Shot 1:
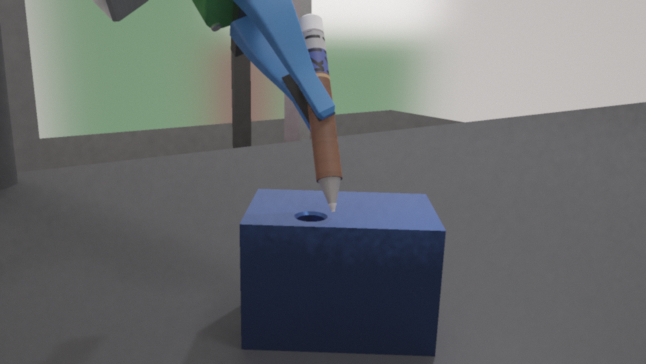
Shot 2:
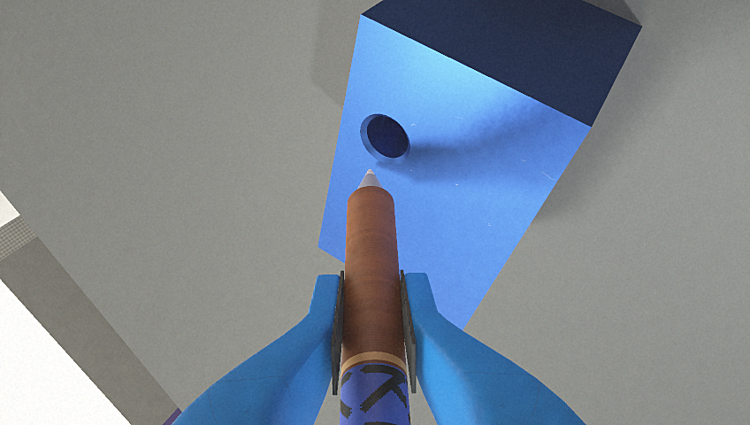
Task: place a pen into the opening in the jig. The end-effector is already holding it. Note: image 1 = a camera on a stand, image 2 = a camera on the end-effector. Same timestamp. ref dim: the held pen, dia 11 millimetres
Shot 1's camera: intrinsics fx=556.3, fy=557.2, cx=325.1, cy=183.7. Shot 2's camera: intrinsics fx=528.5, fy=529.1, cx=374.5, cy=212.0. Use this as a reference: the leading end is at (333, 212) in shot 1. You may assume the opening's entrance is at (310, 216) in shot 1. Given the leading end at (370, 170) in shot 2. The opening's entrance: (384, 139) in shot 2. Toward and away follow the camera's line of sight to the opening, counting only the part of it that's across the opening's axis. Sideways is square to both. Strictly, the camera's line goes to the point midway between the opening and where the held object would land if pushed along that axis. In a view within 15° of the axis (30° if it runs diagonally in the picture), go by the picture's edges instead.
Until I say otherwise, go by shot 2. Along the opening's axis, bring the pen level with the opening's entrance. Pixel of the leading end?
(374, 165)

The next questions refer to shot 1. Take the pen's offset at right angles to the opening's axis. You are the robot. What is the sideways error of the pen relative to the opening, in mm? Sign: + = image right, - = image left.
+9.2 mm

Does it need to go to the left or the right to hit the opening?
left

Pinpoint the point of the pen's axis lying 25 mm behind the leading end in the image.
(326, 154)

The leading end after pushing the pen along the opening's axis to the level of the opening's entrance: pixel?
(333, 217)

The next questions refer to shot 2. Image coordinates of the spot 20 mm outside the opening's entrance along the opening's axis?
(339, 184)

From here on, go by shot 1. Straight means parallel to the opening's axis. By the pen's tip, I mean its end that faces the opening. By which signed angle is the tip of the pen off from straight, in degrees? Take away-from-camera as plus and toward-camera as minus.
-30.4°

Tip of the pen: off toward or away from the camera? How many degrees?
Toward, 30.4°

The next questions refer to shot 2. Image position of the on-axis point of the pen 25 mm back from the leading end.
(371, 237)

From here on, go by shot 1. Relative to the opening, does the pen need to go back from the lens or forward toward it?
Back from the lens, 0.9 mm.

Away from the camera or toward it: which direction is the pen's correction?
Away from the camera.

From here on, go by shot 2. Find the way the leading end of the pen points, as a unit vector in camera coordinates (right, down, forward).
[-0.02, -0.64, 0.77]

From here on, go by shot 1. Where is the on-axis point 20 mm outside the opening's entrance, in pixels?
(311, 168)

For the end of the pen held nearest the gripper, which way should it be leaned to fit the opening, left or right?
right

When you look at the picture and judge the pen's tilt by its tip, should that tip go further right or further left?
The tip should go further left.

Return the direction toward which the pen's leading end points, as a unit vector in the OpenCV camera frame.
[0.11, 0.96, -0.26]

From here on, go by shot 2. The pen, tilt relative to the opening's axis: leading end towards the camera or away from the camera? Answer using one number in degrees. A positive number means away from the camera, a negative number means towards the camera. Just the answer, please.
20.8
